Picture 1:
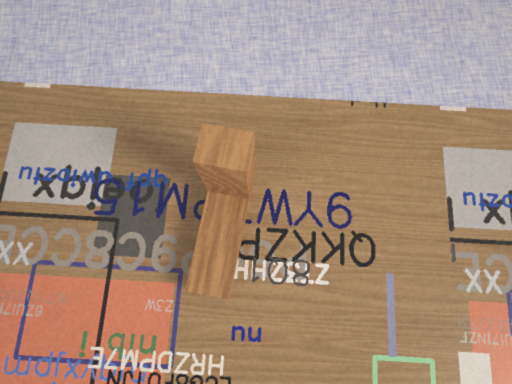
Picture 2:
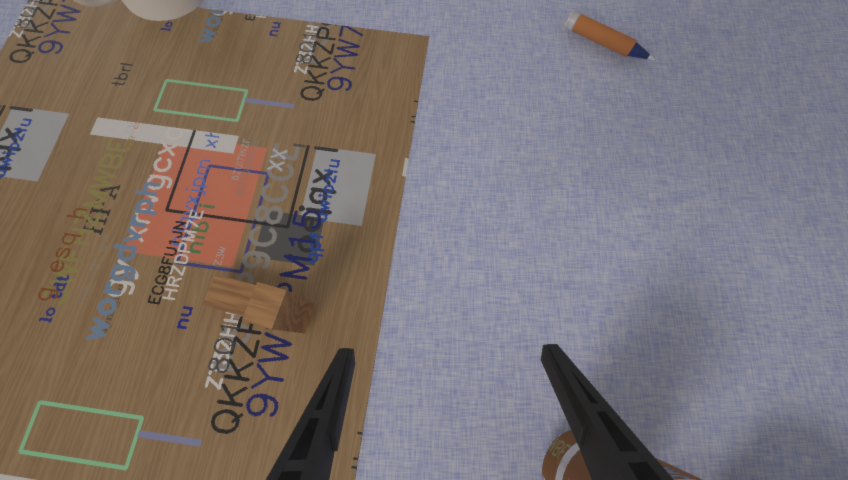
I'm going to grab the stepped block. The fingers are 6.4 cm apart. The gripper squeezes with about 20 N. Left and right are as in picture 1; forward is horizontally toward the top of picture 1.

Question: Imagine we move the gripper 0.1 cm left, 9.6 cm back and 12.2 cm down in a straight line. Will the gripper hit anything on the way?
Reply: No.
